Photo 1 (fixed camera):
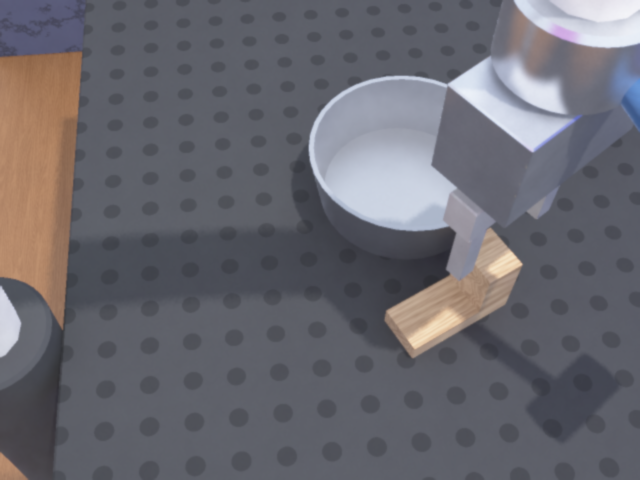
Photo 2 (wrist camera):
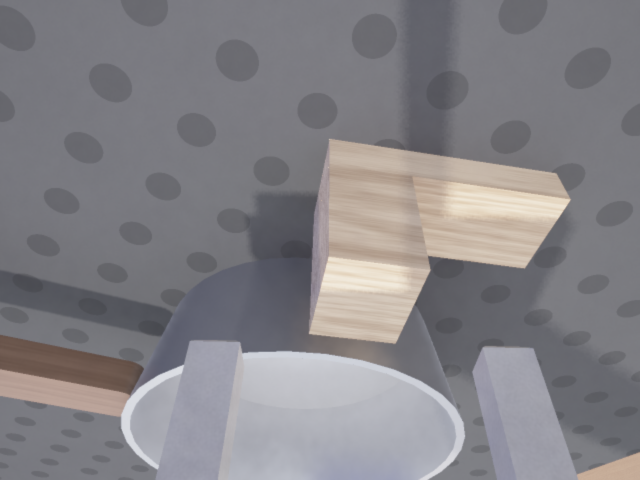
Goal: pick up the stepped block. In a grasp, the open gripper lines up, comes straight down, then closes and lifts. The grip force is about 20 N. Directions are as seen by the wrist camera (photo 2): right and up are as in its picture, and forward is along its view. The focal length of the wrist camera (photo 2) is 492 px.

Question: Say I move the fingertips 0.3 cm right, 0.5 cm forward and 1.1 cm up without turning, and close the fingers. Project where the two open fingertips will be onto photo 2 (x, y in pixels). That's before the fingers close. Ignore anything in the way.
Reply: (255, 306) and (480, 311)

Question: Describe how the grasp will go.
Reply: The fingers miss it, and close on air.

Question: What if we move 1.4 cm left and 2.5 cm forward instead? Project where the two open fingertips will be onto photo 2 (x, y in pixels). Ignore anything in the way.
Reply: (210, 332) and (405, 336)

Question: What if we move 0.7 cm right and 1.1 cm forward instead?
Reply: (274, 342) and (490, 346)

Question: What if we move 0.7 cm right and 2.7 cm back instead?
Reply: (254, 379) and (549, 386)

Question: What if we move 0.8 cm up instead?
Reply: (242, 319) and (476, 324)

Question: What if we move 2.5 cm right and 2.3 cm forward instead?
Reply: (335, 334) and (534, 338)

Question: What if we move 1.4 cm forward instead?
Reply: (250, 340) and (461, 344)

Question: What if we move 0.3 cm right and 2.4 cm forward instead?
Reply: (264, 333) and (461, 337)

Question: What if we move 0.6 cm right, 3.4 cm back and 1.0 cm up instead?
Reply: (245, 337) and (562, 344)
